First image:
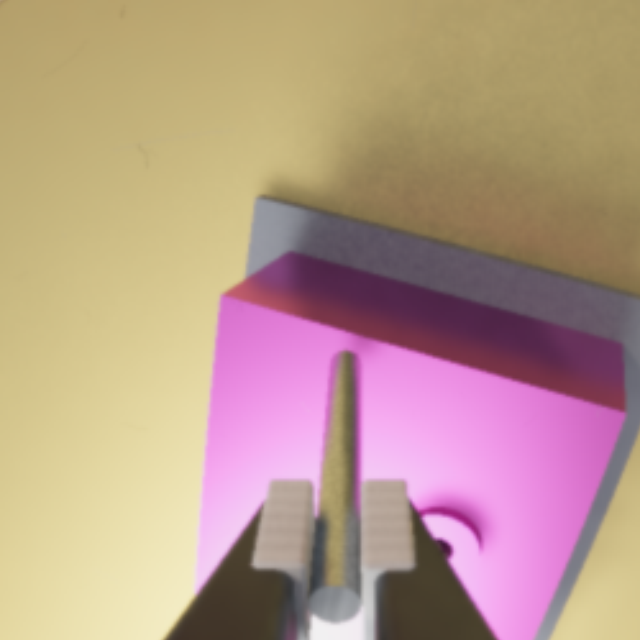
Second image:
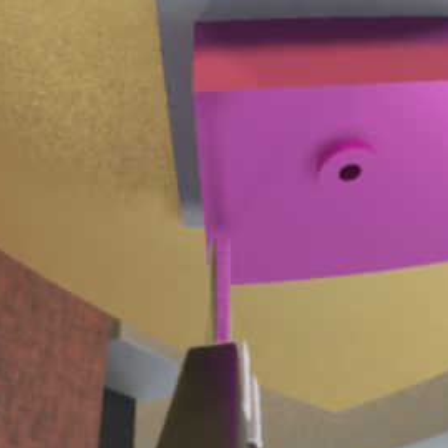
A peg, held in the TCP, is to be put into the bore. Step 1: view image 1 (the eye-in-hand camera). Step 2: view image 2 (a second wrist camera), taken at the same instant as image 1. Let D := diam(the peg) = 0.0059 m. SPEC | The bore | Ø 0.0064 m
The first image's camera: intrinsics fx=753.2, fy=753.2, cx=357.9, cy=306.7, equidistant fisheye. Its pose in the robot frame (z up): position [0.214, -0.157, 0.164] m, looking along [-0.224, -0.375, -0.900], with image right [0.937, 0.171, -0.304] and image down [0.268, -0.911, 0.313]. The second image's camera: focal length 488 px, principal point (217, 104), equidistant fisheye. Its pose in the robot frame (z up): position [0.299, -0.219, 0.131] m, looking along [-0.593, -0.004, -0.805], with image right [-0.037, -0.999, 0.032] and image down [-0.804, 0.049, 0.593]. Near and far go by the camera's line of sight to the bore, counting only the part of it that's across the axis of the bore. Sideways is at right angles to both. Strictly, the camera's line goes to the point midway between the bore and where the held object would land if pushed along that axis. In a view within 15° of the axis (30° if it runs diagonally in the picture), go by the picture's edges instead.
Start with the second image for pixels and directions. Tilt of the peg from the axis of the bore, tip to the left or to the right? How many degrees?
Left, 1°
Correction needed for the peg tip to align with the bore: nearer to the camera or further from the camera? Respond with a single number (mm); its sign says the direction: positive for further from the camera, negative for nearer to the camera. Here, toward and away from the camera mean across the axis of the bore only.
-19.9
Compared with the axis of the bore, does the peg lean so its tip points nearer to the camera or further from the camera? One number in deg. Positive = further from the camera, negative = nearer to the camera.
18
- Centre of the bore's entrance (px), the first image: (438, 550)
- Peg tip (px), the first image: (345, 364)
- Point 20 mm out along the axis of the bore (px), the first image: (414, 612)
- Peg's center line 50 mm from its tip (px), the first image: (338, 528)
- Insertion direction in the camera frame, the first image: [0.30, -0.31, 0.90]
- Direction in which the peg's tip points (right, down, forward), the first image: [0.00, -0.34, 0.94]
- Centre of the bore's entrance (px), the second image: (350, 172)
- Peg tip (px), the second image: (220, 245)
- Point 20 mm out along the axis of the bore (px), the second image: (368, 231)
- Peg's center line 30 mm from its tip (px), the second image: (218, 315)
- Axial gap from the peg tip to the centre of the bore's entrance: 1.0 mm
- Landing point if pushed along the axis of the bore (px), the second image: (220, 242)
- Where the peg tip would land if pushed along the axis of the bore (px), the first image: (347, 362)
